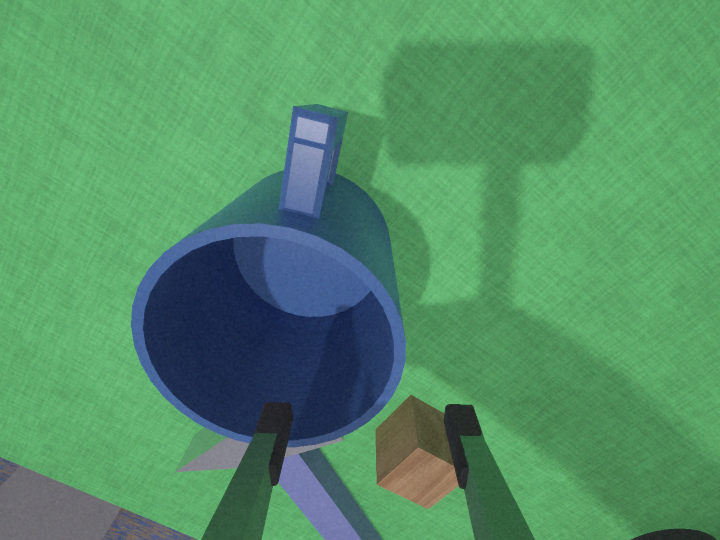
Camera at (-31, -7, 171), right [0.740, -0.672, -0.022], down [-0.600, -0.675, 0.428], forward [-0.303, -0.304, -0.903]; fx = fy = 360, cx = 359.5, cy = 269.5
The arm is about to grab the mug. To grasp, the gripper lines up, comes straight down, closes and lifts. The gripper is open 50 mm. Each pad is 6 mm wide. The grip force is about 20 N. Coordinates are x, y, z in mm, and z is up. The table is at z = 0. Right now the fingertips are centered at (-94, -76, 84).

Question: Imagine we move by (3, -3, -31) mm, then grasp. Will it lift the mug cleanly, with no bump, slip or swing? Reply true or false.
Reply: true
